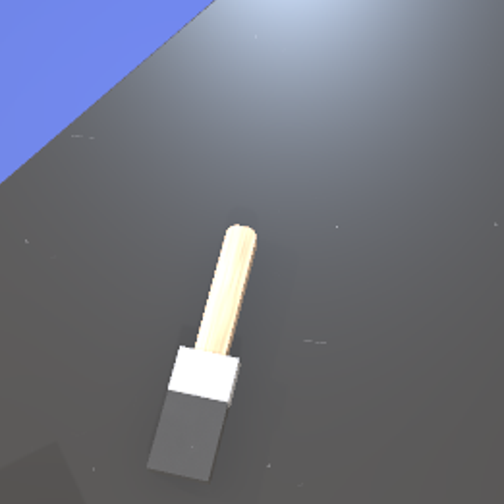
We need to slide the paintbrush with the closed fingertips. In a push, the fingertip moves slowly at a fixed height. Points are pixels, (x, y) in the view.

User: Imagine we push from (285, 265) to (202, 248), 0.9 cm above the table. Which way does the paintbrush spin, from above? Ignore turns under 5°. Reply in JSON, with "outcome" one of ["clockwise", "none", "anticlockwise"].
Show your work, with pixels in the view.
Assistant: In the view, it goes mostly left.
The center of mass is at (208, 362).
The push's line passes above the center of mass.
Pushing left, above the center of mass, turns it counterclockwise.
Answer: {"outcome": "anticlockwise"}
